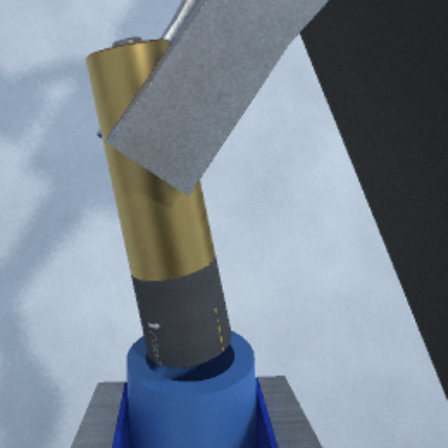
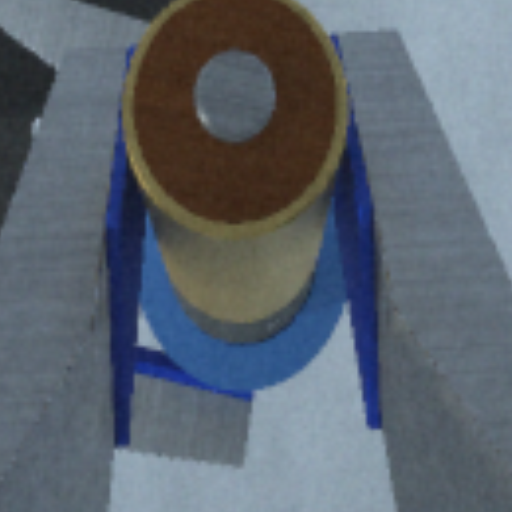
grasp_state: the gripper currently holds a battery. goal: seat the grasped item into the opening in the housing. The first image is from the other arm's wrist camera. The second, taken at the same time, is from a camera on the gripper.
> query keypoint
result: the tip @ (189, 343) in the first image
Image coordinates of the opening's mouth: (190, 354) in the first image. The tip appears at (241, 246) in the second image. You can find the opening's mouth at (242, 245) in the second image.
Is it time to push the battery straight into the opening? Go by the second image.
Not yet. Tilt the battery's back end 9° down in the image, pivoting on its tip. Then slide it straight in.
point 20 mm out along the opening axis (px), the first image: (184, 235)
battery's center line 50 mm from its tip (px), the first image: (128, 47)
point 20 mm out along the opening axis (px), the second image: (234, 247)
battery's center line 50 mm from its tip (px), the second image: (235, 98)
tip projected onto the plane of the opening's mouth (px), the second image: (241, 246)
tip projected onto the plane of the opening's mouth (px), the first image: (190, 354)
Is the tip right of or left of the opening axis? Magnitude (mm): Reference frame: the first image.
right, 0.1 mm
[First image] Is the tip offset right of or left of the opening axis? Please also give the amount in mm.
right, 0.1 mm
